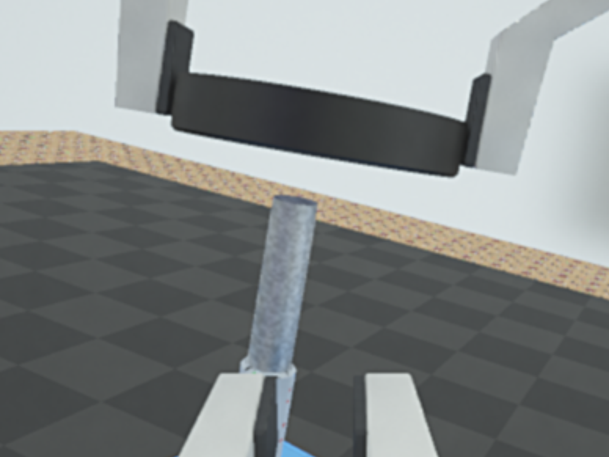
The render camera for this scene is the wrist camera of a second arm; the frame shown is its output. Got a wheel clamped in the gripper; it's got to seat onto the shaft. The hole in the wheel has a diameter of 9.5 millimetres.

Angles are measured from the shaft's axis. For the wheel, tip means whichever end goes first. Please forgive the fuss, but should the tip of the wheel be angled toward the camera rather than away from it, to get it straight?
No
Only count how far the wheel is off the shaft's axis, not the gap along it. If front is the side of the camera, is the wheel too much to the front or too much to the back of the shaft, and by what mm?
Too much to the back, 10.3 mm.
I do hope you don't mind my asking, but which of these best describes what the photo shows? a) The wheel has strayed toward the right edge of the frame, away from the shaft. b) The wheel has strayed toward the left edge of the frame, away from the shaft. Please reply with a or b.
a
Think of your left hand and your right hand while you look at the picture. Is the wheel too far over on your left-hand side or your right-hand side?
It's too far over on the right-hand side.
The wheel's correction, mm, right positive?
-2.1 mm
